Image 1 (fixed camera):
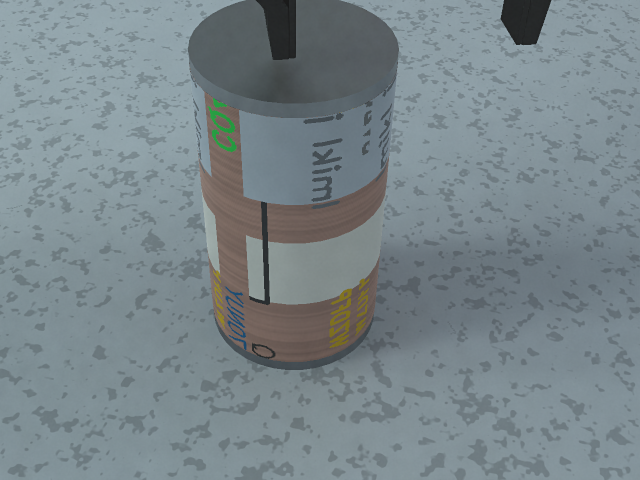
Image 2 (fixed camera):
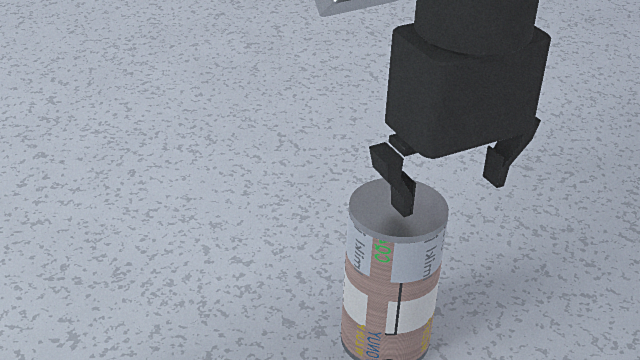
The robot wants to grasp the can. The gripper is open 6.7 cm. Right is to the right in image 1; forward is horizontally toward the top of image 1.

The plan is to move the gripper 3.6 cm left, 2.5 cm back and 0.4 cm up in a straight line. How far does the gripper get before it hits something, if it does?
All the way
